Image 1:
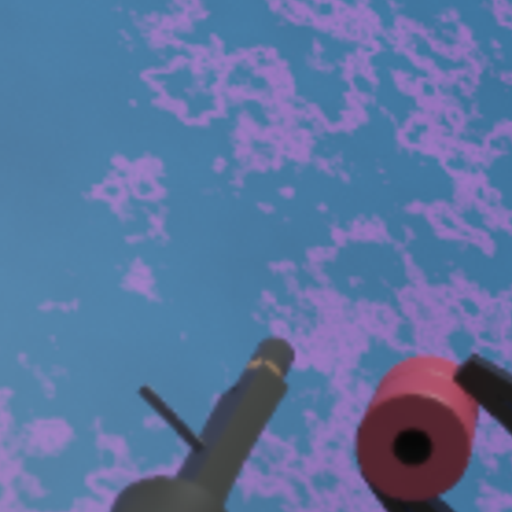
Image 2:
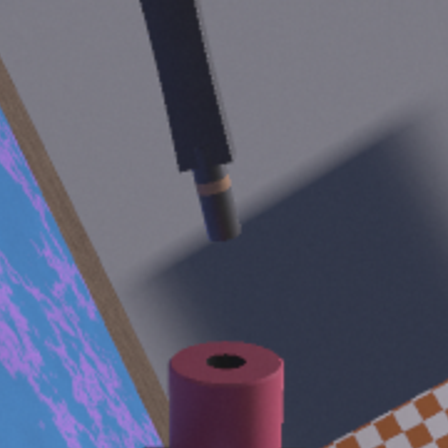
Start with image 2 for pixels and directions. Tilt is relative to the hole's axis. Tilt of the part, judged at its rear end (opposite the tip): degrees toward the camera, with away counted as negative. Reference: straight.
5.6°
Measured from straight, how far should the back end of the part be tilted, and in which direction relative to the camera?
5.6°, away from the camera
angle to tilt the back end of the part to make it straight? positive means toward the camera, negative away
-5.6°
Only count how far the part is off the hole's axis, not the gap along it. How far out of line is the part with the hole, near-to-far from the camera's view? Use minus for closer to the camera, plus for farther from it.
+22.7 mm
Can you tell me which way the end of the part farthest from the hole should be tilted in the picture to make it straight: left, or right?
Right
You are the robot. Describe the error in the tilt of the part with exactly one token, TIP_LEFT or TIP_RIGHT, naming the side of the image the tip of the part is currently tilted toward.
TIP_RIGHT
